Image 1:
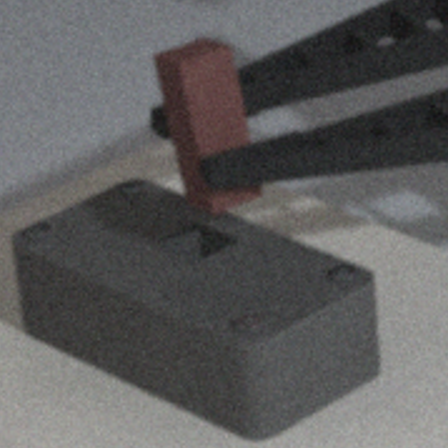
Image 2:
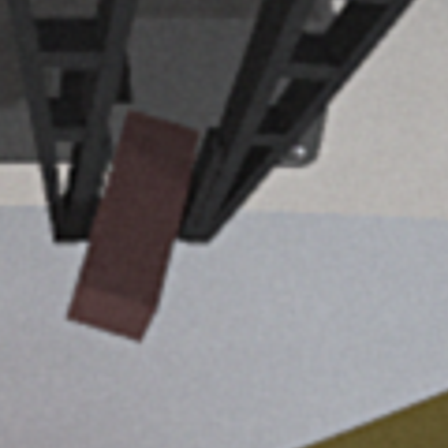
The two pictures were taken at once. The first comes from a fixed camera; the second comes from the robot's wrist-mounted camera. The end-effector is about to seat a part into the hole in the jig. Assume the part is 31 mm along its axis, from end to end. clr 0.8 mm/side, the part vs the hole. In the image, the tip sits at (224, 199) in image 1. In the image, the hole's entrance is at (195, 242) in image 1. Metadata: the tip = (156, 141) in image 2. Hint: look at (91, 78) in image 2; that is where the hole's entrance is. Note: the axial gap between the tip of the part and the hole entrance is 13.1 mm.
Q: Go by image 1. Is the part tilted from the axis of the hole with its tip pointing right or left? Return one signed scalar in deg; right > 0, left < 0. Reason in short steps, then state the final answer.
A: Tip at (224, 199)
30 mm back along its center line: (191, 54)
If it were straight, that would be at (211, 58)
The difference has a component of 18.7 px left
At about 5.27 px/mm, that's 18.7 / 5.27 = 3.5 mm
Its tail end leans asin(3.5 / 30) = 7° that way, so its tip points right
So: 7

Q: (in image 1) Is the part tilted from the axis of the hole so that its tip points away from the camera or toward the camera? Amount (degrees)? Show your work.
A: If it were straight, the part would be seen about 64° from end-on
It's seen about 72° from end-on
Its tail end leans 72 - 64 = 8° away from the camera, so its tip points toward the camera
So: Toward, 8 deg

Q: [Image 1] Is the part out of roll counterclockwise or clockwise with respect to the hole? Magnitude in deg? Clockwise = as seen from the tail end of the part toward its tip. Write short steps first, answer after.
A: Across its tip, its midline runs from (200, 209) to (249, 190)
Matched to the hole, that would run from (203, 210) to (245, 189)
So it's rolled about 13° clockwise
So: Clockwise, 13 deg

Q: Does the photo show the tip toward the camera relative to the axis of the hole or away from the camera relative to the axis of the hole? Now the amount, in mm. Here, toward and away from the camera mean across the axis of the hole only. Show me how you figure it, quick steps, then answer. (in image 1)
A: Image 1: tip at (224, 199), hole at (195, 242)
Image 2: tip at (156, 141), hole at (91, 78)
Let g be the gap along the axis, d the offset away from image 1's camera, and s the offset to the right in image 1
s ≈ 6.6 mm
In image 1 it looks 7.7 mm out along the axis: 0.89 g + 0.46 d = 7.7
In image 2 it looks 10.7 mm across the axis (right is positive): -0.85 d + 0.53 s = 10.7
Solving: g = 13.0 mm, d = -8.5 mm
So: Toward, 8.5 mm

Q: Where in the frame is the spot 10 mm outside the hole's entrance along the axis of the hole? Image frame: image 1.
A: (190, 198)

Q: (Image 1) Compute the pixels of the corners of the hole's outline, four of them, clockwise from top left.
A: (150, 245), (197, 222), (240, 239), (193, 263)

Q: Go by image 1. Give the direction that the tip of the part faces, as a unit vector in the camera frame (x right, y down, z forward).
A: [0.18, 0.92, 0.36]

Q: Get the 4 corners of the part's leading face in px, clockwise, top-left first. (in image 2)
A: (128, 108), (200, 130), (183, 172), (115, 151)

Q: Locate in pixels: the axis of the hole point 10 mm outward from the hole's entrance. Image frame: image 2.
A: (88, 124)

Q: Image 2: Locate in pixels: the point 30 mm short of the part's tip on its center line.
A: (110, 310)

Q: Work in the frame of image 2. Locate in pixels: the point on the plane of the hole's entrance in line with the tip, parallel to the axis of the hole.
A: (157, 80)

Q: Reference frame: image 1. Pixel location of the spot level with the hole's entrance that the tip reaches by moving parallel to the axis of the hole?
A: (230, 258)
